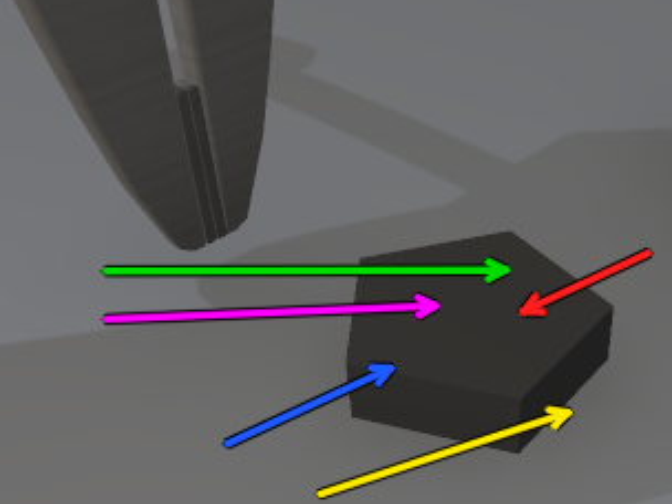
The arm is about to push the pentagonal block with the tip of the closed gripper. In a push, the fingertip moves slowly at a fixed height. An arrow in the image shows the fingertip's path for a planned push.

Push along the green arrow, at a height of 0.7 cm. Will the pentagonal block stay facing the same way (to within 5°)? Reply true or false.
false
